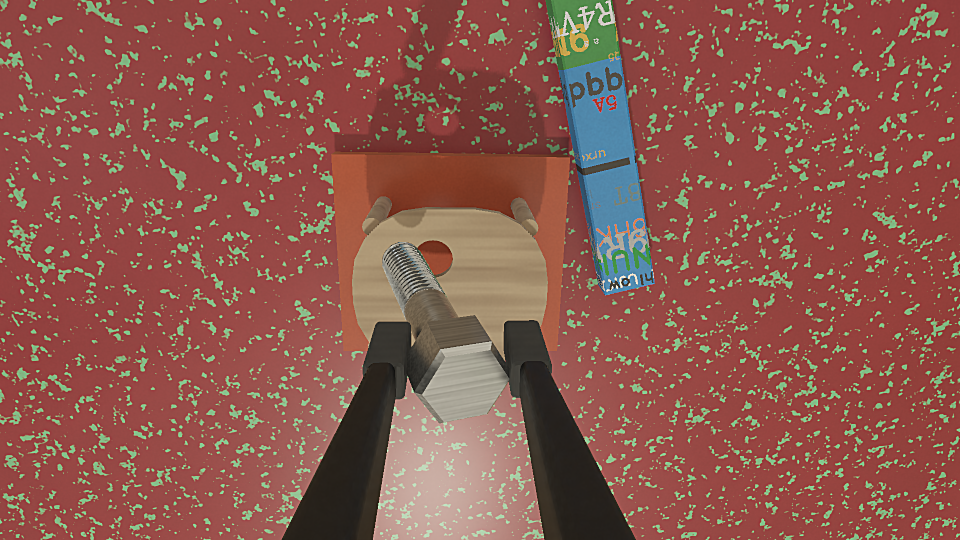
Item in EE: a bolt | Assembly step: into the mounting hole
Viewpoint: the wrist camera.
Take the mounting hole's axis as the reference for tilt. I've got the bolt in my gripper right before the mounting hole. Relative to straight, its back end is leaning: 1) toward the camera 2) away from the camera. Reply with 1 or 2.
2
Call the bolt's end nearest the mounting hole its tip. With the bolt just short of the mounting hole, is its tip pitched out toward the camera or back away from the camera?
Out toward the camera
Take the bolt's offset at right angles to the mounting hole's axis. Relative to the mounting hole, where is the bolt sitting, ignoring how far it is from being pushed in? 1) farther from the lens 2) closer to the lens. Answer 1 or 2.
2
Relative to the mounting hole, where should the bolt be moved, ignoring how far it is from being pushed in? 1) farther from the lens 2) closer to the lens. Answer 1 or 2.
1
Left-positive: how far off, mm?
7.9 mm
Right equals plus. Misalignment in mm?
-7.9 mm
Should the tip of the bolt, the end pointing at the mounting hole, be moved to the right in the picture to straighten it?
Yes
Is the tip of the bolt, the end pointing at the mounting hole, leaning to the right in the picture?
No
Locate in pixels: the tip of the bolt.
x=401, y=259
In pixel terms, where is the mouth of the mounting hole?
x=433, y=259
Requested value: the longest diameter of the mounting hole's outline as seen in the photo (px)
39 px
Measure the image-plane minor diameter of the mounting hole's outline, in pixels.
37 px
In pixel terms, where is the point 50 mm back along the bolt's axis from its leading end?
x=463, y=379
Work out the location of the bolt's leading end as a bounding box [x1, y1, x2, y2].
[382, 241, 420, 276]
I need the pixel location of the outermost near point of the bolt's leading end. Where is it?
x=405, y=241
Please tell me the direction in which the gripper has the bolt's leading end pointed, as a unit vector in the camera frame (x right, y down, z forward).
[-0.33, -0.43, 0.84]
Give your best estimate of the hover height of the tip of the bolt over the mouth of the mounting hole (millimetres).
10.9 mm
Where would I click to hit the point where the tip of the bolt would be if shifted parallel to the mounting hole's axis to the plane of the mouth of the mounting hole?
x=405, y=246
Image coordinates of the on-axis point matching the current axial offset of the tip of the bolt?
x=431, y=272
